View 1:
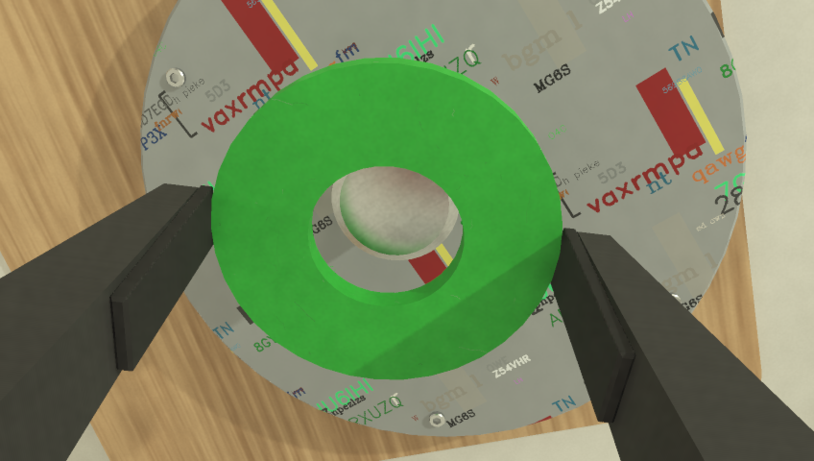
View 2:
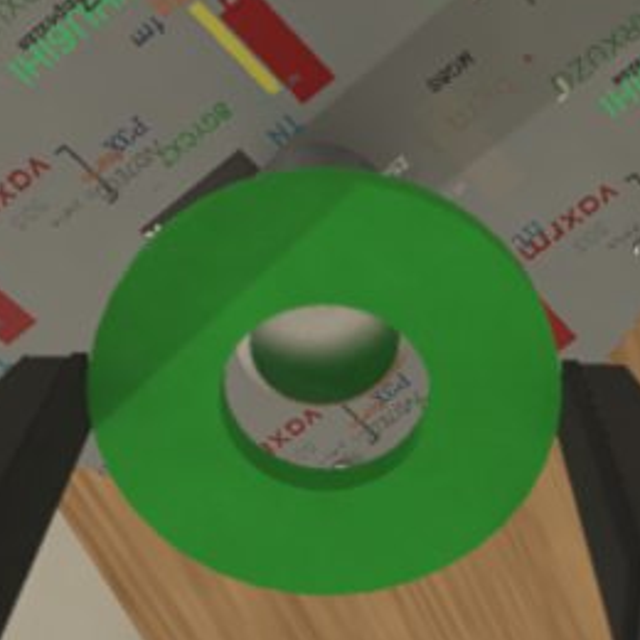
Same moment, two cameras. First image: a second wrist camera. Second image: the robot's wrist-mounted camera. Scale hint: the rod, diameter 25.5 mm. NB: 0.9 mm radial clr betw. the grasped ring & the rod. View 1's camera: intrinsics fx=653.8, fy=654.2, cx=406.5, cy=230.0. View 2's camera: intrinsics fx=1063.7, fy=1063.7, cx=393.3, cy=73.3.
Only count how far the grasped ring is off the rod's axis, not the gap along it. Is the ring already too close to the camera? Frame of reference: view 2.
Yes
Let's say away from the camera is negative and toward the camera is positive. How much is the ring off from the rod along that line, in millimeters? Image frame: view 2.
+1.0 mm
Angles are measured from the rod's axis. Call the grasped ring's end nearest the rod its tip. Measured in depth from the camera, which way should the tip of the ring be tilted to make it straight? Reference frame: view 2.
Toward the camera
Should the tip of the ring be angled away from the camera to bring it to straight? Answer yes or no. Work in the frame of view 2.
no
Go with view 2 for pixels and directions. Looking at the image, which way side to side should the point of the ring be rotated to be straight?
Left
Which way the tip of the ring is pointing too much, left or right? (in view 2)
It points too much to the right.
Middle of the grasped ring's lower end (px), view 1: (387, 228)
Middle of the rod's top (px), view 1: (394, 204)
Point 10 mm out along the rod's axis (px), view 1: (387, 222)
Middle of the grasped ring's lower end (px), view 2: (327, 380)
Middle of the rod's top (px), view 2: (324, 342)
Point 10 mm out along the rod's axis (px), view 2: (327, 385)
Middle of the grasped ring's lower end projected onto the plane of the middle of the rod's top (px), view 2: (324, 336)
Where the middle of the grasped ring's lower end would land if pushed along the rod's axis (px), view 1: (393, 209)
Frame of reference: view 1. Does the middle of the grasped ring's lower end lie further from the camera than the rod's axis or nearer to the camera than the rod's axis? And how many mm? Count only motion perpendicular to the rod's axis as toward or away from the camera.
Further, 1.0 mm
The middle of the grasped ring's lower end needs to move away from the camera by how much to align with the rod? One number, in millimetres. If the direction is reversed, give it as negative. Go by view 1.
-1.0
